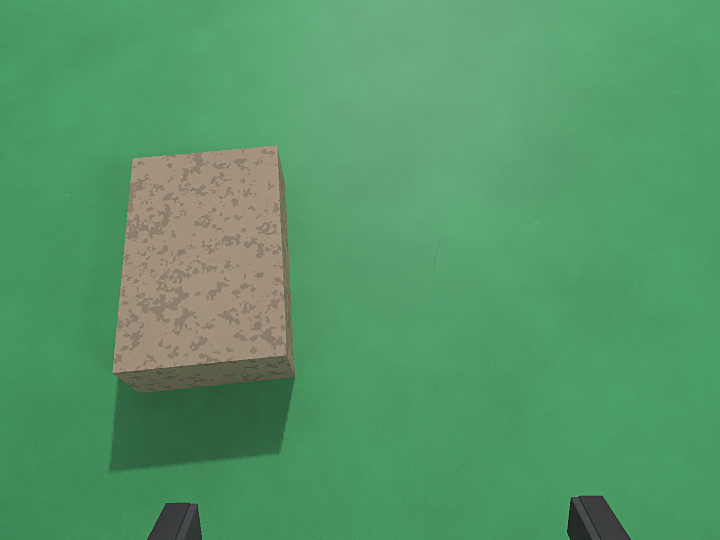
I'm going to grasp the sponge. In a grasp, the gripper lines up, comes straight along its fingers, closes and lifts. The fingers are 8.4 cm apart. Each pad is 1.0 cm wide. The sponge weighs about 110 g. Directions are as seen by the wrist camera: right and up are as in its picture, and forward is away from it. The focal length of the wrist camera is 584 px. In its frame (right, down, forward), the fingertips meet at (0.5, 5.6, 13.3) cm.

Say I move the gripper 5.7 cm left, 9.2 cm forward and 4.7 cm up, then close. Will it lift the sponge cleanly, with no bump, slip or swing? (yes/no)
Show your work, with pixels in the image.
Open fingertips: (119, 295) and (336, 291)
Their height above the table: 1.2 cm
Way in: clear.
The fingers overlap it by 2.4 cm from their tips.
Width at the pads: 6.1 cm
Once gripped, the pads press on it about 5° from head-on.
Weight: about 110 g
Center of mass: (211, 263)
The pads can hold that.
Answer: yes

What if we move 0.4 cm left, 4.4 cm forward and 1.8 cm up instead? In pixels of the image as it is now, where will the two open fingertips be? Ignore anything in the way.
(225, 397) and (501, 392)

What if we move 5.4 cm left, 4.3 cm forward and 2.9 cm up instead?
(59, 363) and (337, 358)
